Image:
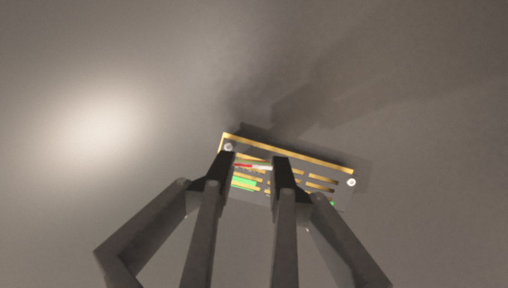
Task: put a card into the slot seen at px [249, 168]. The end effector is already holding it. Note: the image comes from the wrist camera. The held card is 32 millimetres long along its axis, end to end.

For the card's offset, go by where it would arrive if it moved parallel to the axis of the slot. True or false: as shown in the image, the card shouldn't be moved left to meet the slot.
False

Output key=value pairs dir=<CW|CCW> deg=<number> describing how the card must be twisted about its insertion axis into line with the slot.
dir=CW deg=11

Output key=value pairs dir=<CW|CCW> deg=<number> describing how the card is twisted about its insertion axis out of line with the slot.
dir=CCW deg=11

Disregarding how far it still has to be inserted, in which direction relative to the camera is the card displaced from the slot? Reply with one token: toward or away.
toward

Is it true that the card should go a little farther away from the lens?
Yes

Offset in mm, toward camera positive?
6 mm

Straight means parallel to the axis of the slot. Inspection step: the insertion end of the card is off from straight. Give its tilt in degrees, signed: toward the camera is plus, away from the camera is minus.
-12°
